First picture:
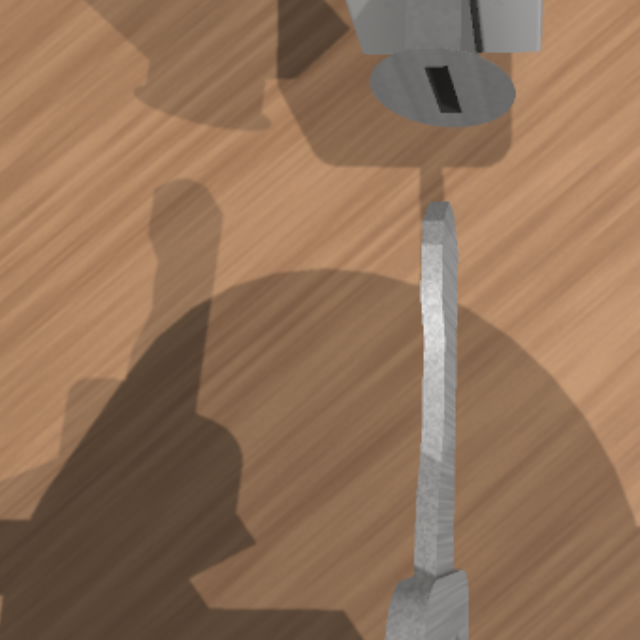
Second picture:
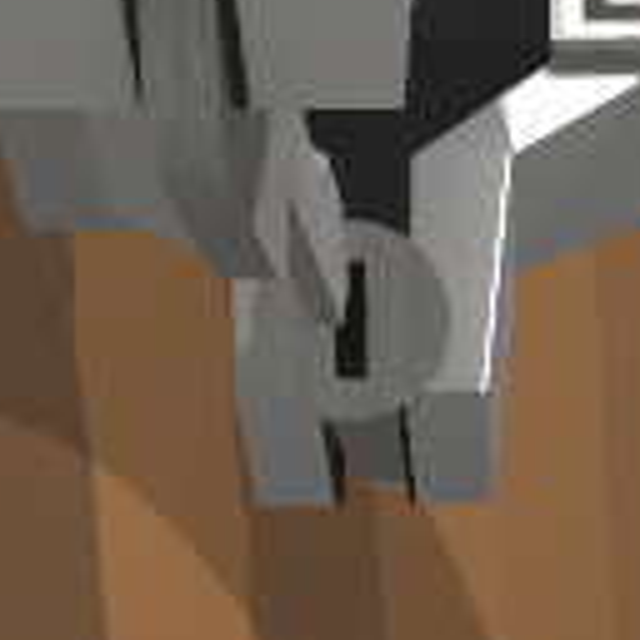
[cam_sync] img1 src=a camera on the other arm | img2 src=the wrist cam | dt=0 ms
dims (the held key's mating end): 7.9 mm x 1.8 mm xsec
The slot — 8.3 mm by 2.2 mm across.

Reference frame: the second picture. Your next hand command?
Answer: It's lined up and straight, so push it straight in.
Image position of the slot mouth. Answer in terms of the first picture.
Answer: (444, 90)
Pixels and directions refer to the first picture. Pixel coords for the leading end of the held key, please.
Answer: (441, 206)
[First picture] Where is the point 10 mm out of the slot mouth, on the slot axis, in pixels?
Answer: (442, 187)
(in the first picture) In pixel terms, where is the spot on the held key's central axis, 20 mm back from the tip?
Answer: (437, 417)
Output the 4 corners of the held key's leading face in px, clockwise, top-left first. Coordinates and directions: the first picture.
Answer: (429, 201), (449, 201), (453, 211), (434, 212)
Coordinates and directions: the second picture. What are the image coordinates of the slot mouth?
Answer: (350, 320)
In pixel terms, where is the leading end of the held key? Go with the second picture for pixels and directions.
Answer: (332, 273)
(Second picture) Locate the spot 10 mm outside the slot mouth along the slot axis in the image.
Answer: (335, 282)
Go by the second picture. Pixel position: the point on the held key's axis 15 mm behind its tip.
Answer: (303, 201)
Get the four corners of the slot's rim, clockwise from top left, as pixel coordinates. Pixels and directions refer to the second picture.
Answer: (333, 260), (365, 260), (368, 379), (336, 379)
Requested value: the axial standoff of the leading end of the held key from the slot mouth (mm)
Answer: 12
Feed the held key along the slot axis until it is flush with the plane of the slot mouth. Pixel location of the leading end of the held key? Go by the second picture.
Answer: (350, 320)
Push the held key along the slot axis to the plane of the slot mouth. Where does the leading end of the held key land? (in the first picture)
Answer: (444, 90)
